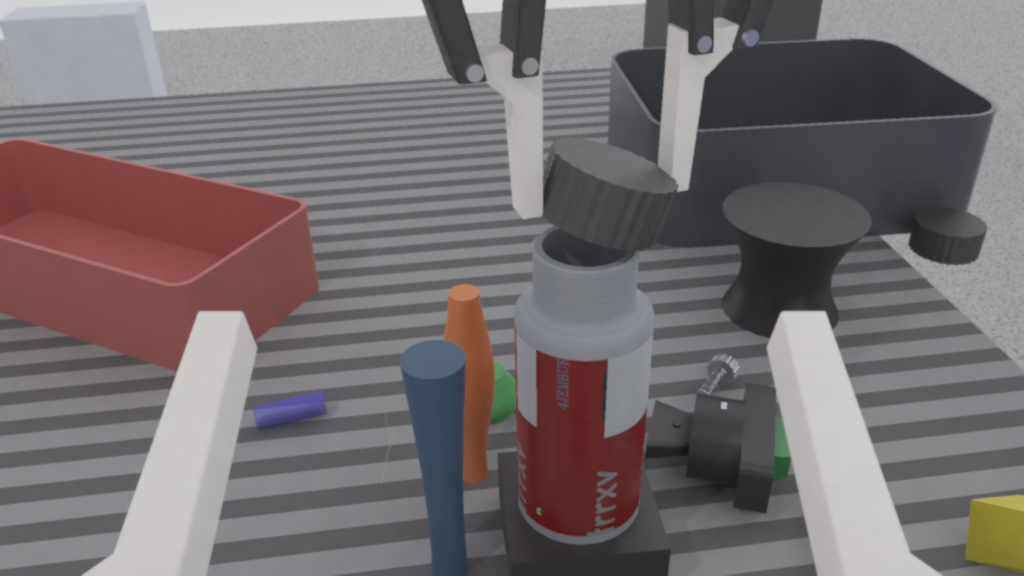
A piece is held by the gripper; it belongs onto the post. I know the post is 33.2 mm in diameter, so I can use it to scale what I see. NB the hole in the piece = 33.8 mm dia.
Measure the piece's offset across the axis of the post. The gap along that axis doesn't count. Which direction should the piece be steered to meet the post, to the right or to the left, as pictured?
It should be steered to the left.
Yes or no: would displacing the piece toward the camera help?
Yes
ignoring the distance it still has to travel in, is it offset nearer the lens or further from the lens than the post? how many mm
further from the lens, 1.3 mm
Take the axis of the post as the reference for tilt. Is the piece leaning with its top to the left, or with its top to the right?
Top to the right
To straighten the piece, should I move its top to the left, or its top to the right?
Top to the left
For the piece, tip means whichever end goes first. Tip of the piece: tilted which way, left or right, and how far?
17° to the left
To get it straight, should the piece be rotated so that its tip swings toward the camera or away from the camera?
Away from the camera
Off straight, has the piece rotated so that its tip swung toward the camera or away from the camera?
Toward the camera
